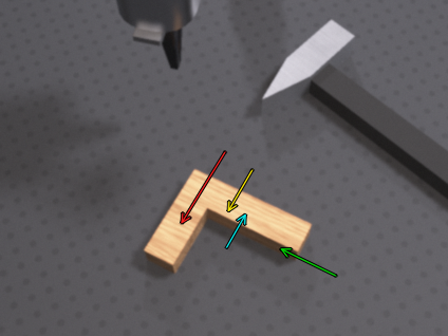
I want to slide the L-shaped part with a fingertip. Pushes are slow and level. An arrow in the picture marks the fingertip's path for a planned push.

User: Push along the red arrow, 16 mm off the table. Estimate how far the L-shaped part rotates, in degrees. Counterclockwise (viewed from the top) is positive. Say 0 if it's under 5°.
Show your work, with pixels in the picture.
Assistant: The push goes from (225, 152) to (181, 222).
In the picture, it goes mostly down.
The center of mass is at (221, 220).
The push's line passes left of the center of mass.
Pushing down, left of the center of mass, turns it counterclockwise.
Answer: 37
